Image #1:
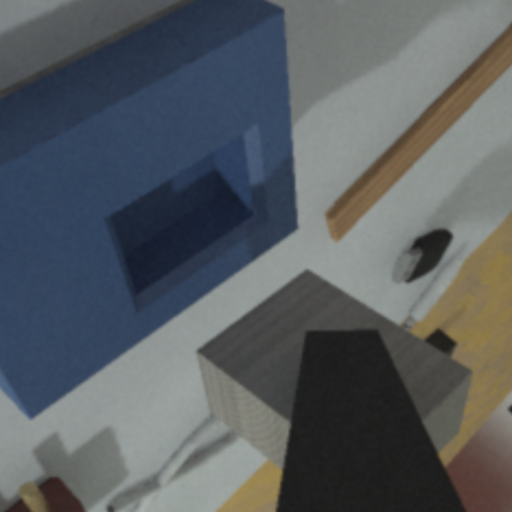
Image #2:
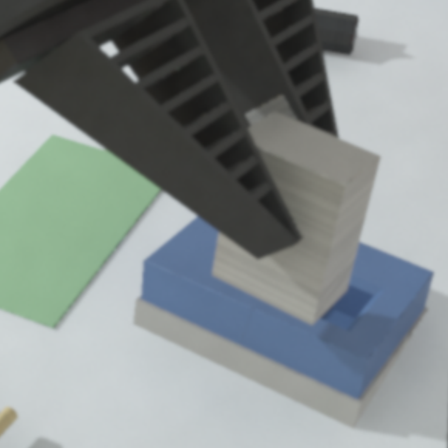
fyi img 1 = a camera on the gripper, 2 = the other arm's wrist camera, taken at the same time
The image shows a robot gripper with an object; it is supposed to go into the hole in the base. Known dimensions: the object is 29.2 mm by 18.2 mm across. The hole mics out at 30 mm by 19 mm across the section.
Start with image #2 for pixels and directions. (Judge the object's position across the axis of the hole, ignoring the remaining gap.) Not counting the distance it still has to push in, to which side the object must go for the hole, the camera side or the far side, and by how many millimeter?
To the far side, 20.4 mm.
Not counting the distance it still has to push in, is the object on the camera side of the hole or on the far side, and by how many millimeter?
On the camera side, 20.4 mm.
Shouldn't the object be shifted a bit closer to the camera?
No
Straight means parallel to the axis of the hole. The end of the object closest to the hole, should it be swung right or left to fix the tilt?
It should be swung right.
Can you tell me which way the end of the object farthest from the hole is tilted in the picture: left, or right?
Right
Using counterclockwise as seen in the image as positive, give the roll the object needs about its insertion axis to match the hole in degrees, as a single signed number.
2.3
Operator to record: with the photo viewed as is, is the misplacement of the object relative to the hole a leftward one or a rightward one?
Leftward
